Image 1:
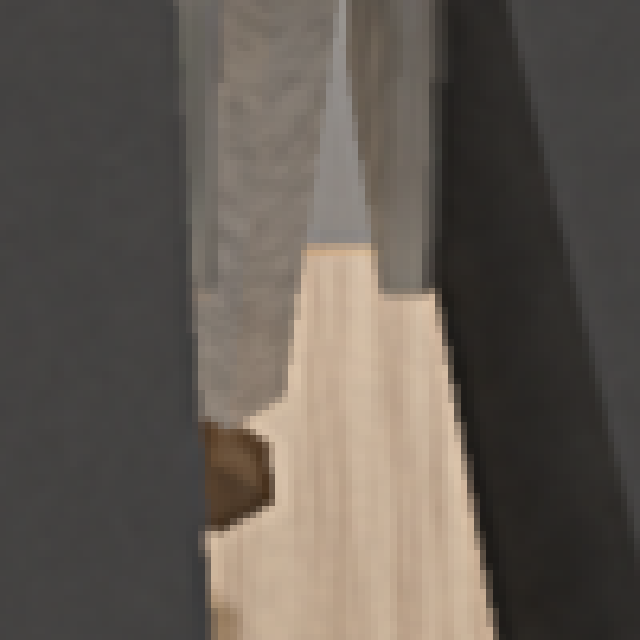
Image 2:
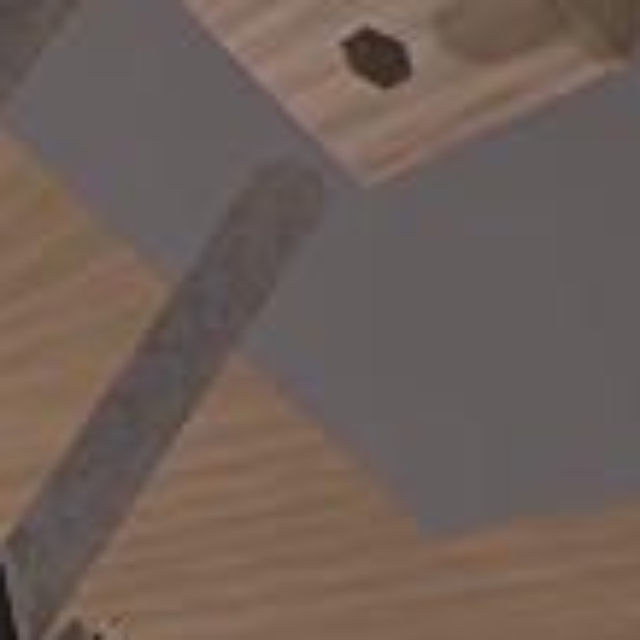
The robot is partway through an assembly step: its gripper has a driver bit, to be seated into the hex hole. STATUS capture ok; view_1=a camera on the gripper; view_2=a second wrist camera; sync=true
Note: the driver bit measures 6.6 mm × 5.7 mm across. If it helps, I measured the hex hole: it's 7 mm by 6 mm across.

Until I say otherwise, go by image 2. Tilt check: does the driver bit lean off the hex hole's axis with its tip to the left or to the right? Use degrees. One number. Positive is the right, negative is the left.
0
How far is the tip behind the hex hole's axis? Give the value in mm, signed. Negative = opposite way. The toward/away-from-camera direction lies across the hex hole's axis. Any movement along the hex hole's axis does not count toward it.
0
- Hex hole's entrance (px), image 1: (217, 472)
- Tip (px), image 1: (227, 370)
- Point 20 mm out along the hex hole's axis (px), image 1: (231, 330)
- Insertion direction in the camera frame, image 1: [0.00, 0.53, 0.85]
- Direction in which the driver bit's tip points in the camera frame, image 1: [-0.01, 0.53, 0.85]
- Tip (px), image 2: (296, 181)
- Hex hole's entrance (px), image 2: (377, 58)
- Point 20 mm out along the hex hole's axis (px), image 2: (266, 226)
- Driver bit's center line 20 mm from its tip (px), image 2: (177, 359)
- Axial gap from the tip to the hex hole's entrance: 15 mm
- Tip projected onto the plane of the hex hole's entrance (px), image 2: (377, 58)
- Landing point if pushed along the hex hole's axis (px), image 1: (217, 473)
